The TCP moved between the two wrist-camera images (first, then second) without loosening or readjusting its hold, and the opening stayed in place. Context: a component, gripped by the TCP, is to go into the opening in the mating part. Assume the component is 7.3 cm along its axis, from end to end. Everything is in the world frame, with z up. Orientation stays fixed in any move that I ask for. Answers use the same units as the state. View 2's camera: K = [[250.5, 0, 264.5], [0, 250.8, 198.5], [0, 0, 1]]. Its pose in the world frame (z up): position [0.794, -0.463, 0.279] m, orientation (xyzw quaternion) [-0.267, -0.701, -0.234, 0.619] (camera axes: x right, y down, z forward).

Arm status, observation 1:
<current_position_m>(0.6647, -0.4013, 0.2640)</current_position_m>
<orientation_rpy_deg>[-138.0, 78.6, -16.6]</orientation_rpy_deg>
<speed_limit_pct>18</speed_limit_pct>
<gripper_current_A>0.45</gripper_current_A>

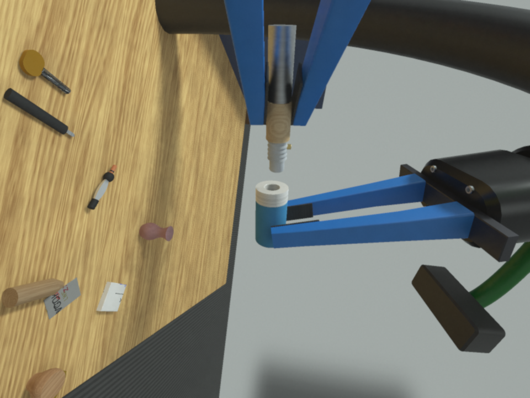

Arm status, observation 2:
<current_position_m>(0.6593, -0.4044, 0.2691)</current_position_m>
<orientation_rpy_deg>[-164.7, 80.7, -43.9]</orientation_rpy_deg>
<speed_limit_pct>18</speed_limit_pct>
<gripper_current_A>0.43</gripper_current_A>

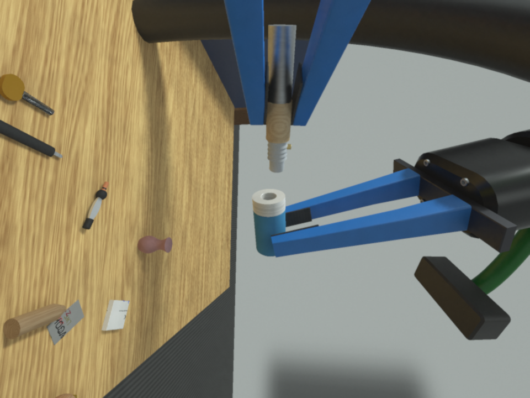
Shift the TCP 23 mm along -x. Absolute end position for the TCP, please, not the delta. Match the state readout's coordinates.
(0.6363, -0.4044, 0.2691)
